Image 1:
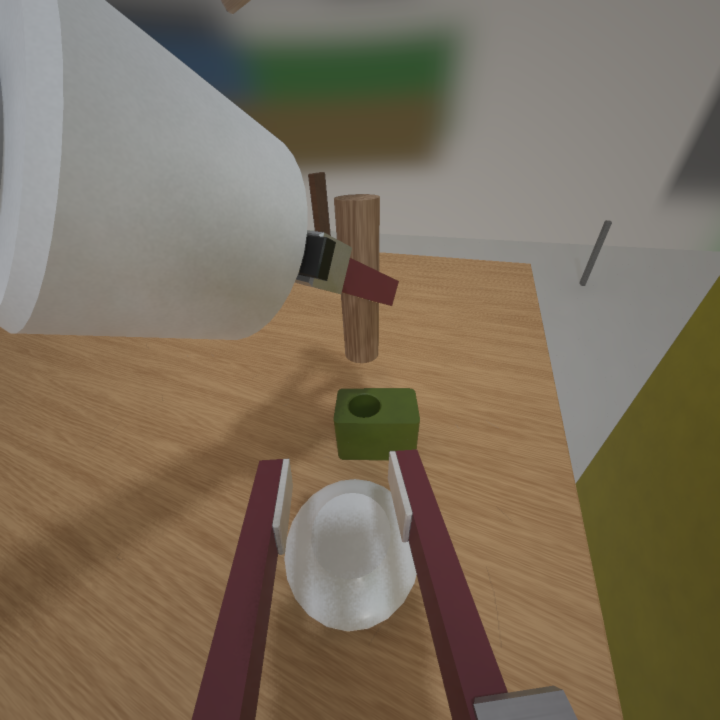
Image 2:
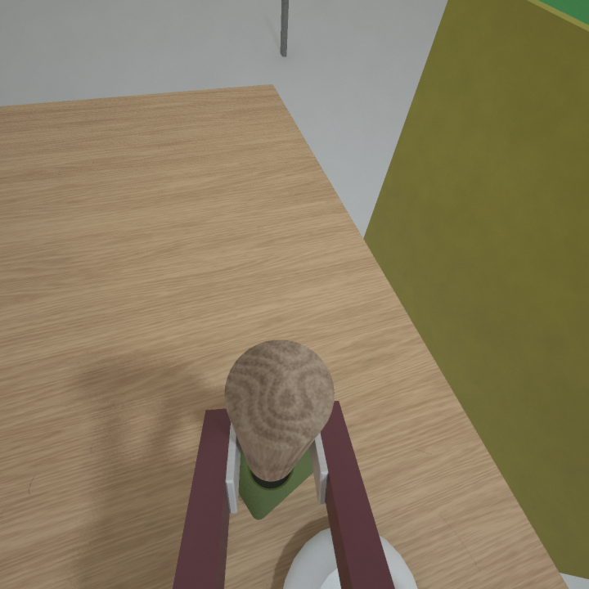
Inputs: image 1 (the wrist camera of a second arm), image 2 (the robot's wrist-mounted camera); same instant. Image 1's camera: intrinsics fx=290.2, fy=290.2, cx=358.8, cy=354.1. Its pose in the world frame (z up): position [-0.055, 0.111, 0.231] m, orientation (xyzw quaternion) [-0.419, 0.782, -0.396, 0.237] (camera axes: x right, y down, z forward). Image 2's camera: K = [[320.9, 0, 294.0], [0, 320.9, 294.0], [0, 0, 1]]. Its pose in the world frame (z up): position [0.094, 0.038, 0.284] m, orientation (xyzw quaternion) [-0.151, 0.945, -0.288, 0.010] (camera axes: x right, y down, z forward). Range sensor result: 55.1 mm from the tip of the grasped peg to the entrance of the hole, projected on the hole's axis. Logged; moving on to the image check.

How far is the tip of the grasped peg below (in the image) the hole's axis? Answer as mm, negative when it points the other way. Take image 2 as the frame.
+0.5
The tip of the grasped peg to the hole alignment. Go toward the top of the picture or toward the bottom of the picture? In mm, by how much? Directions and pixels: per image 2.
0.5 mm up
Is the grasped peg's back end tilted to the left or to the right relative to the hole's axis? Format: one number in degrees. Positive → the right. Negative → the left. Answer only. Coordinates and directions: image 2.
+1
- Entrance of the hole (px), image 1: [364, 404]
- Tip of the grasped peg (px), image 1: [361, 353]
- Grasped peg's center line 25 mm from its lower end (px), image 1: [360, 324]
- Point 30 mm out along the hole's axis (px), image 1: [363, 378]
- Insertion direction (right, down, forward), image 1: [0.04, 0.82, 0.57]
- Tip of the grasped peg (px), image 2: [271, 452]
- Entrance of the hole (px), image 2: [271, 463]
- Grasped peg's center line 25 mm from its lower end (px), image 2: [272, 444]
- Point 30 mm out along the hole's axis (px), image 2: [271, 457]
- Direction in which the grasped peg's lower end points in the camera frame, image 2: [-0.08, 0.55, 0.83]
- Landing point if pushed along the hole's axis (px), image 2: [271, 464]
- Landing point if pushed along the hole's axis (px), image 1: [364, 405]
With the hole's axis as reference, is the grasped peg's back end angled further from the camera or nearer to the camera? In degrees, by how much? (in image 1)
0°
